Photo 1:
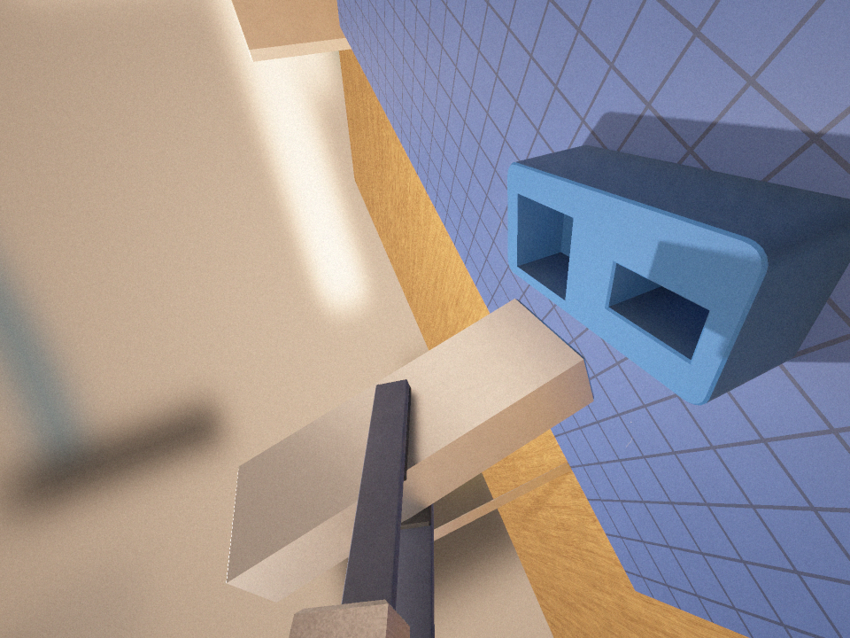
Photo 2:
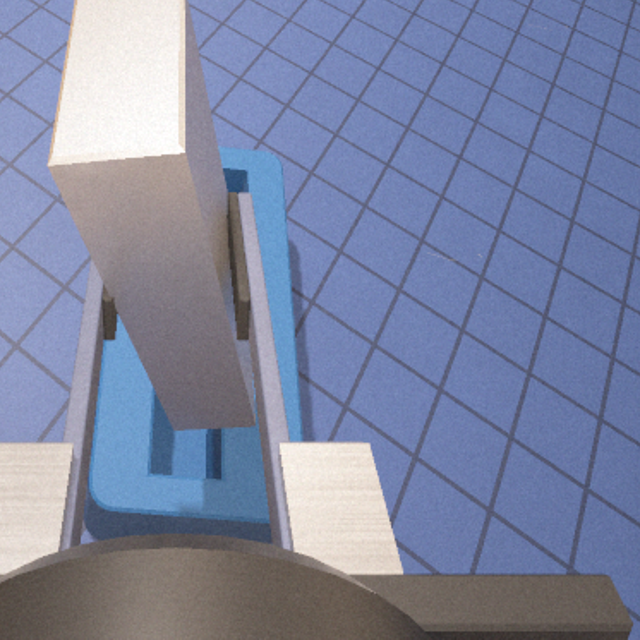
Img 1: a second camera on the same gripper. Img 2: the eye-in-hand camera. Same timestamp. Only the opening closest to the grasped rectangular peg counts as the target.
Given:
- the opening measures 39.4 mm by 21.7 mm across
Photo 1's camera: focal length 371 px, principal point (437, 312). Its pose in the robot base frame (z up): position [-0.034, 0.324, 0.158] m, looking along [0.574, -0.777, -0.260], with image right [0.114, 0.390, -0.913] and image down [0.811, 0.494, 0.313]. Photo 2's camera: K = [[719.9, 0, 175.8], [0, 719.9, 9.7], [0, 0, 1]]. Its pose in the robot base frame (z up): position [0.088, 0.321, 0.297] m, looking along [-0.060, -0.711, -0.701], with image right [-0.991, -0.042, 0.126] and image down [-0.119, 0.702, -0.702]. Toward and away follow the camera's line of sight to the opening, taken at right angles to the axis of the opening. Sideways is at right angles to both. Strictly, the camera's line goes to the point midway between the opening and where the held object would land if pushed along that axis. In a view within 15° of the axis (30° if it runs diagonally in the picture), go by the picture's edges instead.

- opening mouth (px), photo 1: (649, 309)
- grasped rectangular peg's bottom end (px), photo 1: (553, 344)
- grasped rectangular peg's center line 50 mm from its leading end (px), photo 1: (431, 420)
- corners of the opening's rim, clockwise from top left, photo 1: (614, 263), (707, 311), (689, 361), (606, 307)
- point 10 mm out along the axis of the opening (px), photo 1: (628, 317)
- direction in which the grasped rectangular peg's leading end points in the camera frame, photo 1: [0.86, -0.52, 0.06]
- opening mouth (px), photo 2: (188, 404)
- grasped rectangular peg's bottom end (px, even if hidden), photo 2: (212, 352)
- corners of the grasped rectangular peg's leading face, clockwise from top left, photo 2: (178, 291), (243, 286), (252, 424), (178, 427)
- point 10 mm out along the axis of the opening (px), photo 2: (192, 394)
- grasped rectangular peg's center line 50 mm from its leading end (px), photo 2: (185, 263)
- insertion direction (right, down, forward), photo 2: [-0.13, 0.70, 0.70]
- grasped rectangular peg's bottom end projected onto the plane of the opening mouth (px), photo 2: (191, 402)
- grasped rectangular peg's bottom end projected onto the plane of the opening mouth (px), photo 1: (648, 306)
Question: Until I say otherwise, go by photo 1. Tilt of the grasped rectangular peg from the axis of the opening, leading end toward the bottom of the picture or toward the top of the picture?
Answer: up
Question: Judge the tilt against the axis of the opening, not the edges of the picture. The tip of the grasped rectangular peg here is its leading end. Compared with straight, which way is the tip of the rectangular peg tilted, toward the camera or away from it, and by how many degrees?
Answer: Toward the camera, 14°
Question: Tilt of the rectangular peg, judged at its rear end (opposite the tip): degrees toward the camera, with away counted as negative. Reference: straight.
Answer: -14°
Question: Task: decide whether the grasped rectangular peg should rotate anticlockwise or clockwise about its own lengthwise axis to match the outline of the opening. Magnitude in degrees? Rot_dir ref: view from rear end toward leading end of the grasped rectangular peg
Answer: clockwise, 2°
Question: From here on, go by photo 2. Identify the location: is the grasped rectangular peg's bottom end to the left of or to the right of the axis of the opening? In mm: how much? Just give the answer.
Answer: right, 0.5 mm
